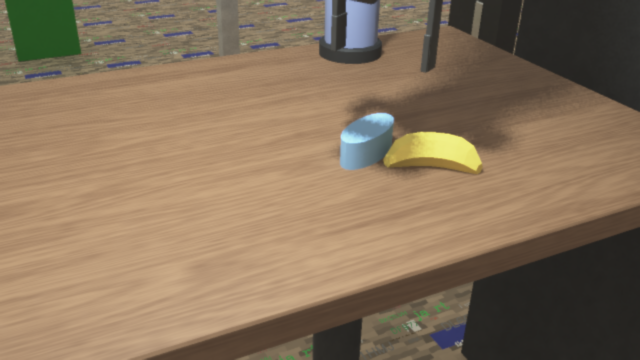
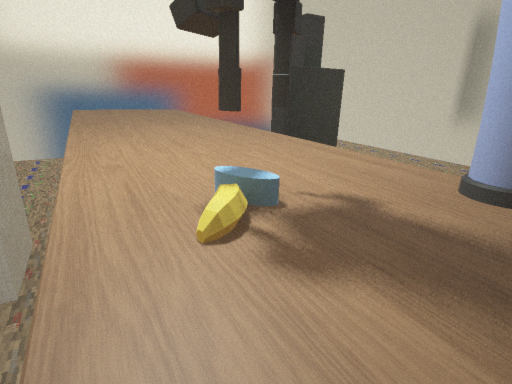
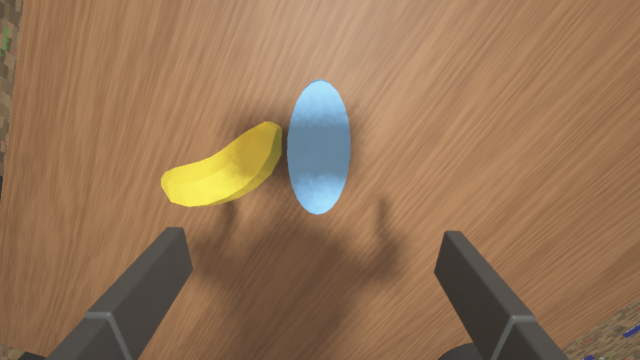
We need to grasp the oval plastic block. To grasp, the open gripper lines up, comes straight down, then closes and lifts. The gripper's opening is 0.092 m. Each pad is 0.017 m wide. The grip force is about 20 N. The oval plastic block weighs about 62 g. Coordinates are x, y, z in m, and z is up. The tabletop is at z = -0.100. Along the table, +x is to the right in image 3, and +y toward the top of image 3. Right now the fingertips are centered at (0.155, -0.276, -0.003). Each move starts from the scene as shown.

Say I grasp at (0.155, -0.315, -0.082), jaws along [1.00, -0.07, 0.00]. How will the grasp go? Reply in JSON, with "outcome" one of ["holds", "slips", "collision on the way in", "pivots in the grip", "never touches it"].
{"outcome": "never touches it"}

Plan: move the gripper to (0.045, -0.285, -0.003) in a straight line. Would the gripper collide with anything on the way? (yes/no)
no
